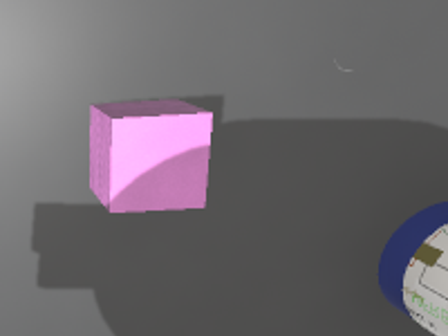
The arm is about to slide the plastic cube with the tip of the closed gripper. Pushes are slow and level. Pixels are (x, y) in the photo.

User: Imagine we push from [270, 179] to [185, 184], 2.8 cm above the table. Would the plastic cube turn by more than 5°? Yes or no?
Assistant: Yes
